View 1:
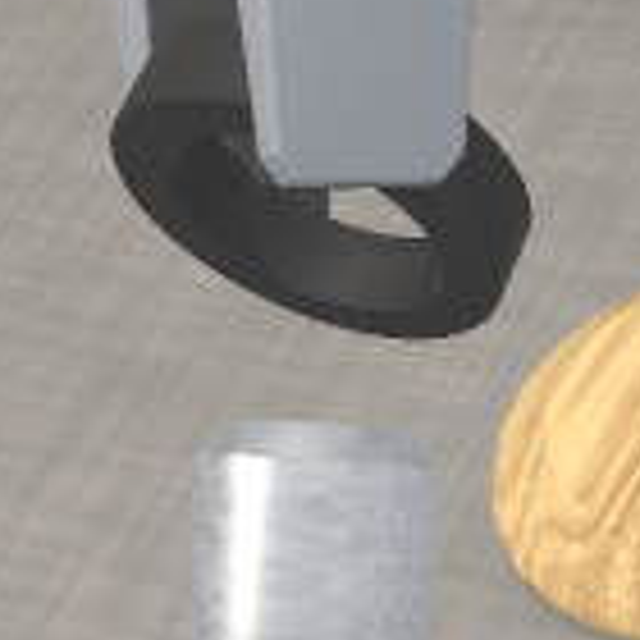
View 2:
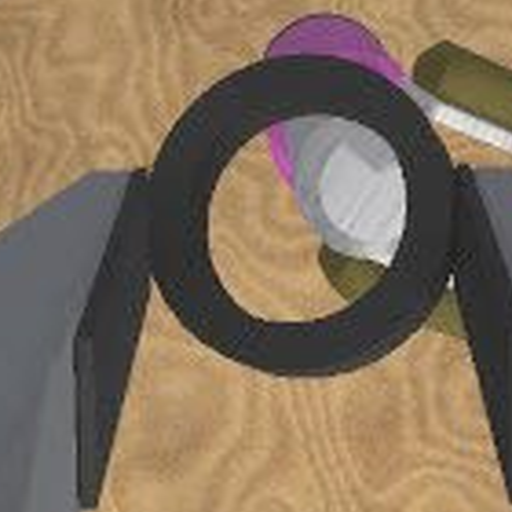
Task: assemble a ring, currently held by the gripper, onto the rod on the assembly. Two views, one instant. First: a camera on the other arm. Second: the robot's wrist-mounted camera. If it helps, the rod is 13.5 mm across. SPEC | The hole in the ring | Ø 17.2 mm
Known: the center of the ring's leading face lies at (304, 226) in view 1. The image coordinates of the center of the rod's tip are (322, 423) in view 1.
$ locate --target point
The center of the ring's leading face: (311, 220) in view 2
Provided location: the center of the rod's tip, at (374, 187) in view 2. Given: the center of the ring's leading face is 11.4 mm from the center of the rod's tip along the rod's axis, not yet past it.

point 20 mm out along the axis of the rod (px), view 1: (342, 66)
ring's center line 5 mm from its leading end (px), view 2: (295, 207)
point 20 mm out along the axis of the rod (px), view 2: (400, 243)
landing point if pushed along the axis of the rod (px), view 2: (304, 190)
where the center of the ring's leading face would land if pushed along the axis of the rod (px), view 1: (293, 422)
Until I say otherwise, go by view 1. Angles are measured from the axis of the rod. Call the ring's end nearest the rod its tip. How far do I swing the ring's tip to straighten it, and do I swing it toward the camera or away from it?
23°, away from the camera
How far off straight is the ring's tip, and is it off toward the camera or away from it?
23°, toward the camera
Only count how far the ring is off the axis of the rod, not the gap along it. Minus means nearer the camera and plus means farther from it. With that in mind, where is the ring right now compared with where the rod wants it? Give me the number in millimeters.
+5.8 mm
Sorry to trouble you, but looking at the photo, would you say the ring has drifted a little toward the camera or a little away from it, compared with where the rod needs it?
away
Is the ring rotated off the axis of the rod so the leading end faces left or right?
left
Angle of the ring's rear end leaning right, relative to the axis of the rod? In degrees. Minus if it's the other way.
19
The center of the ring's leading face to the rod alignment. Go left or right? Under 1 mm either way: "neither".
right
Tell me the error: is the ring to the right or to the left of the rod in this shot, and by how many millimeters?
To the left, 1.6 millimeters
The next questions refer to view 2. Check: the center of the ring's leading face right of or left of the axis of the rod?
left
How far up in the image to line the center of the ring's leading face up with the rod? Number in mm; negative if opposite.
0.2
